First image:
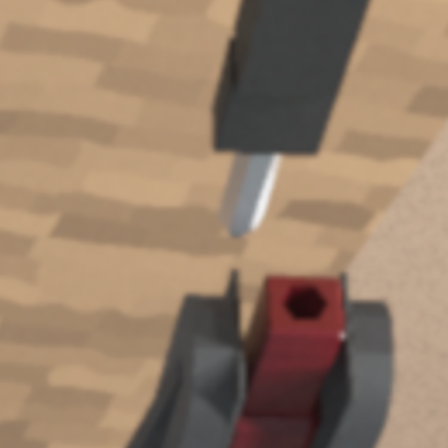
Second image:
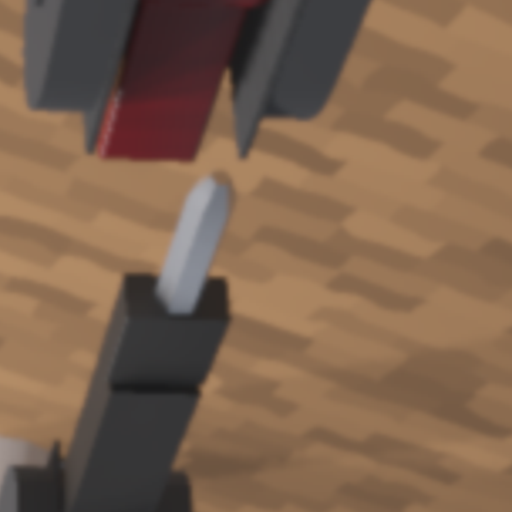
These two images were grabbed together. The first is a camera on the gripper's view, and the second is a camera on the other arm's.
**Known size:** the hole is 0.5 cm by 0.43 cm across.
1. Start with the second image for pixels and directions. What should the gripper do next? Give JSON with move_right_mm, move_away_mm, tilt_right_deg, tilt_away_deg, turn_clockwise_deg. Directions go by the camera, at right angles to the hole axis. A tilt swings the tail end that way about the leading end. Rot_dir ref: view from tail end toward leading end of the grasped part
{"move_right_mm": -7.1, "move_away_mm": -5.3, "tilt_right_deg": 0, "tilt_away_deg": 0, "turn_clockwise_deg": 0}
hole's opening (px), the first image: [304, 302]
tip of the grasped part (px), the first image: [234, 230]
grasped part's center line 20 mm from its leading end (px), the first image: [274, 96]
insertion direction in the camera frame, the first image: [-0.05, 0.38, 0.92]
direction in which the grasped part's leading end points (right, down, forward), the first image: [-0.05, 0.38, 0.92]
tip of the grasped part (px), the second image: [220, 177]
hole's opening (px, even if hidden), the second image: [143, 130]
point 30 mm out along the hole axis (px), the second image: [72, 368]
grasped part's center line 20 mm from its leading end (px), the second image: [164, 331]
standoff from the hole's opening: 7.8 mm
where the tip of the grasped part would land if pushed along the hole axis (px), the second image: [245, 106]
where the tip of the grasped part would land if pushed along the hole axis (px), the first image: [221, 276]
